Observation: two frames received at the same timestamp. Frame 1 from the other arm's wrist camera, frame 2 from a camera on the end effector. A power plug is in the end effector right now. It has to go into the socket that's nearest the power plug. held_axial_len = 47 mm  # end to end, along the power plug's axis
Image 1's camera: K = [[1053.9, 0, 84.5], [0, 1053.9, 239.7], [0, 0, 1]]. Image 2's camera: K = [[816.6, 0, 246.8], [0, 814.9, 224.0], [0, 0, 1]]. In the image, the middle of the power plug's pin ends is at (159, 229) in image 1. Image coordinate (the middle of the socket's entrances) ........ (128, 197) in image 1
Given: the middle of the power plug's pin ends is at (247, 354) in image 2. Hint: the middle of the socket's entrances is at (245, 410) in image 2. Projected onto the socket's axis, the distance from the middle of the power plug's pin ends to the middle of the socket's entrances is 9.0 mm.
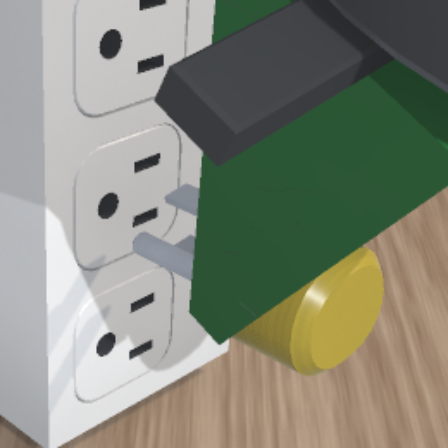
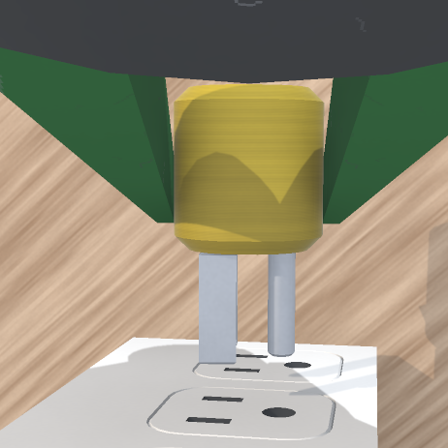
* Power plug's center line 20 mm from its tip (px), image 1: (233, 263)
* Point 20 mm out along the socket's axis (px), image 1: (199, 231)
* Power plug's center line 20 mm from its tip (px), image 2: (248, 242)
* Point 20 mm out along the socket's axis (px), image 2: (245, 296)
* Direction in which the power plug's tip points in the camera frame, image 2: [0.00, 1.00, 0.09]
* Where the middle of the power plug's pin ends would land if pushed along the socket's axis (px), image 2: (247, 404)
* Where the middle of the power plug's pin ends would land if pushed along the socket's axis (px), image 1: (129, 214)
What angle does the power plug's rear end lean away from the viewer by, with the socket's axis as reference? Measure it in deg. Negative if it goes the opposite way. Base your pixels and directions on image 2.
-1
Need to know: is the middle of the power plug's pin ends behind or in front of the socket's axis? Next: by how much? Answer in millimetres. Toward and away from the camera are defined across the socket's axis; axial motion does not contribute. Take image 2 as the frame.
3.9 mm behind
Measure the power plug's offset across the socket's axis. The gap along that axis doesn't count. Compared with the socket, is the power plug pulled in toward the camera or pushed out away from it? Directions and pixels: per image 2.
Pushed out
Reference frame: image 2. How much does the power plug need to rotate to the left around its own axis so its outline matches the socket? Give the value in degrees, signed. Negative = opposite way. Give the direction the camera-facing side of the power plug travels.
+9
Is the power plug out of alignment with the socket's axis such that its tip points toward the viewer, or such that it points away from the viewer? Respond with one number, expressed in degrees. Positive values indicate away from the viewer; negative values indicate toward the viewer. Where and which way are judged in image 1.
+1
